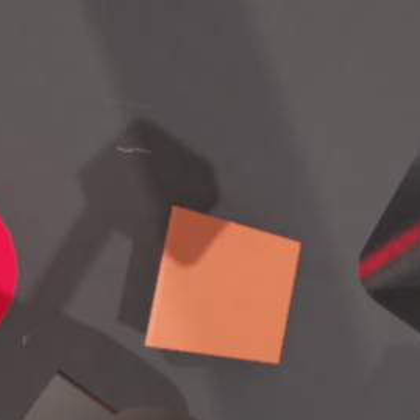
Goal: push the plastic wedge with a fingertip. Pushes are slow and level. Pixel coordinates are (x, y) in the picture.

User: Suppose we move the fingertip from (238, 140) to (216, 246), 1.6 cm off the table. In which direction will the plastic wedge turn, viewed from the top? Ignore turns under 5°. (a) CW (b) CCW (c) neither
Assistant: c
